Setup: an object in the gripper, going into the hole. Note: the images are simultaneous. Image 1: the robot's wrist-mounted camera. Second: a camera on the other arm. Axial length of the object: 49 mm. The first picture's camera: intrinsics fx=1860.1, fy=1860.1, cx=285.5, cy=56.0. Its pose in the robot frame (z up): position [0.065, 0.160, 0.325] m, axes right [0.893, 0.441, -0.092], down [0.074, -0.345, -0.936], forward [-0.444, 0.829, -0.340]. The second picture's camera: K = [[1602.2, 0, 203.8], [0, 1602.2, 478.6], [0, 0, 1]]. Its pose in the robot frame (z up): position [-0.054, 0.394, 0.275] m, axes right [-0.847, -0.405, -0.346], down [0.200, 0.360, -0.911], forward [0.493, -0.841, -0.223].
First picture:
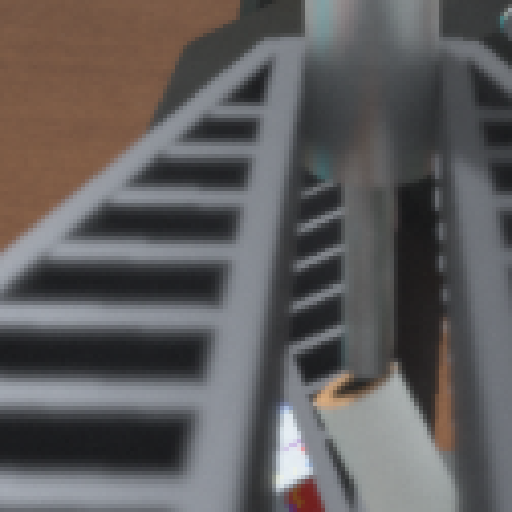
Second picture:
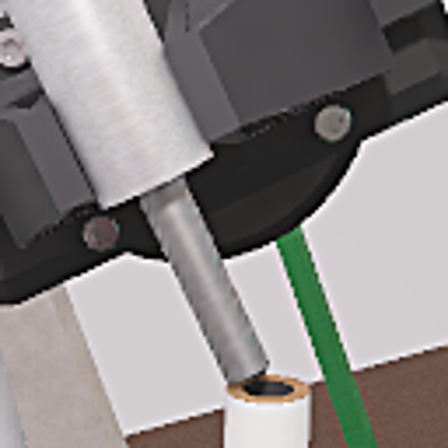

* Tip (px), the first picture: (367, 372)
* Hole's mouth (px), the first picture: (355, 385)
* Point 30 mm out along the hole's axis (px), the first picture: (192, 49)
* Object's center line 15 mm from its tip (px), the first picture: (369, 197)
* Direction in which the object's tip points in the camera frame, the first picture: [0.00, 0.95, 0.32]
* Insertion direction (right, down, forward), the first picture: [0.43, 0.89, 0.14]
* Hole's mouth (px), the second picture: (267, 389)
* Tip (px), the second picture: (251, 378)
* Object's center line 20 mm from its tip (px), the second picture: (146, 158)
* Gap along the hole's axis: 0.8 mm
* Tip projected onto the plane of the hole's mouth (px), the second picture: (250, 387)
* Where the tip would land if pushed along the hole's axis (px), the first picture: (371, 380)

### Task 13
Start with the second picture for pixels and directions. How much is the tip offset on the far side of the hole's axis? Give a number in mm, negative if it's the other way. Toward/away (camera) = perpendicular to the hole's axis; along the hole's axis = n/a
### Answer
0.4

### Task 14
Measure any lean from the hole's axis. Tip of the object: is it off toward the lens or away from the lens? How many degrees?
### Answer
Toward the lens, 7°

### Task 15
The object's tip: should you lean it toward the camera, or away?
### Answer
away

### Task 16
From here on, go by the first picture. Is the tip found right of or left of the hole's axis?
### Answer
Right

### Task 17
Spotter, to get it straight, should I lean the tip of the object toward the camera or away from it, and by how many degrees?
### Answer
Toward the camera, 13°

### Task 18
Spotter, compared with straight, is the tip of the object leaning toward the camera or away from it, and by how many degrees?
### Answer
Away from the camera, 13°
